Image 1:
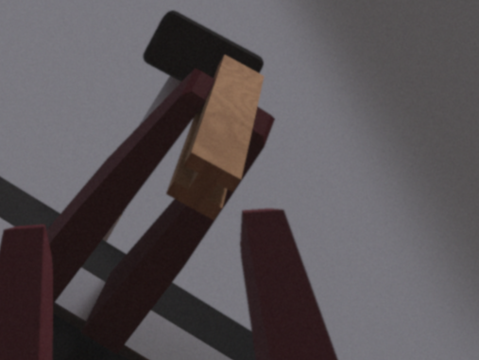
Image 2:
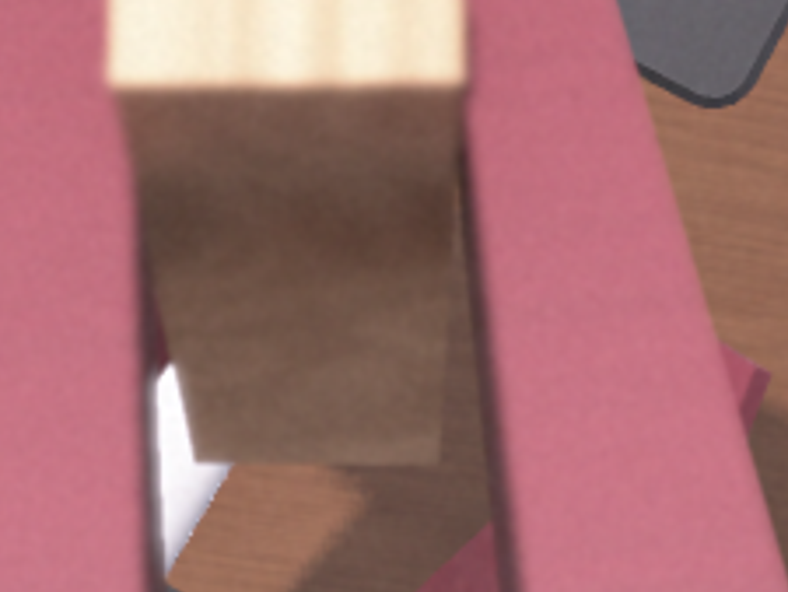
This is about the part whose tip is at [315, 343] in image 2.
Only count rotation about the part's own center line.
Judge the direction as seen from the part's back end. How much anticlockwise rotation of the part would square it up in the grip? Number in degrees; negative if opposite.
+3.8
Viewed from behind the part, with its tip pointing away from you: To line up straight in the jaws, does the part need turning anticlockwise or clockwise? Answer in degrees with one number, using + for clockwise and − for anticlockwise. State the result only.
-3.8
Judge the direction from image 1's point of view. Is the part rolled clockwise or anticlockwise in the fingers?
anticlockwise
